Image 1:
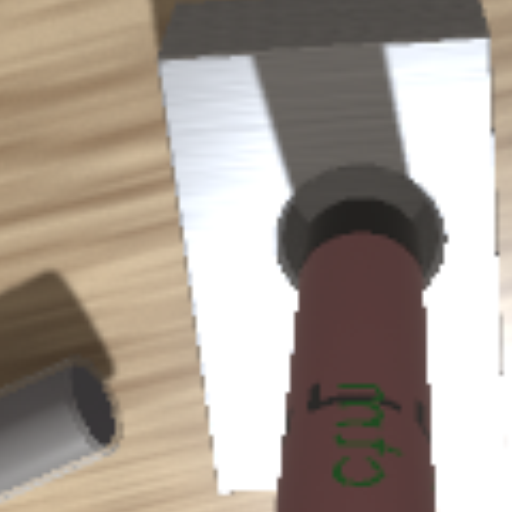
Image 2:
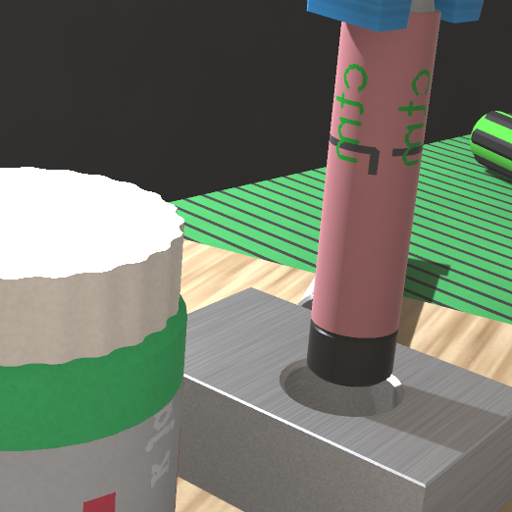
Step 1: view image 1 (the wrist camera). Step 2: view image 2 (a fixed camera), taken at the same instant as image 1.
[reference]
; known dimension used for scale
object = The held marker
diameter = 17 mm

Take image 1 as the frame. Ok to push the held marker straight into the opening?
Yes. It's lined up and straight, so guide it straight in.

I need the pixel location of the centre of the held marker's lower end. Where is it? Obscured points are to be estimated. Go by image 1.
[362, 247]

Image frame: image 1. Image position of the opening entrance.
[360, 242]

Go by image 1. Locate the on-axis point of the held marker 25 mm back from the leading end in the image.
[359, 349]

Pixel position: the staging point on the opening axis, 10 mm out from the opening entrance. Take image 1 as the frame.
[361, 277]

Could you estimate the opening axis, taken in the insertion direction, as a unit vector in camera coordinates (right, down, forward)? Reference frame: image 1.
[-0.03, -0.41, 0.91]

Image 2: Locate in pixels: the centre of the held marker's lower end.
[348, 370]

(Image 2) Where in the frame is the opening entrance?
[341, 384]

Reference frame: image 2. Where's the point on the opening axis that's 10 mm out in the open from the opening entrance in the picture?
[347, 339]

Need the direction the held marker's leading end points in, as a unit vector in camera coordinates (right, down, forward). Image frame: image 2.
[-0.08, 0.94, 0.34]

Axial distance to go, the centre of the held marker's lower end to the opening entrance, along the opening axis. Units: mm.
3.9 mm

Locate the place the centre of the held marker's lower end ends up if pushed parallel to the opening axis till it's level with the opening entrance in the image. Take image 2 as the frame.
[346, 387]

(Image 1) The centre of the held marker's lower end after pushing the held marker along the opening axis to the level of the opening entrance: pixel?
[362, 233]

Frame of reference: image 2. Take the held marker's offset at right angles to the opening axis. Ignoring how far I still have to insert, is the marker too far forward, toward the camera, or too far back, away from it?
It's too far forward.

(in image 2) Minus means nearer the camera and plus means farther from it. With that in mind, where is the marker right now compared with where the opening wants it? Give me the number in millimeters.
-0.9 mm
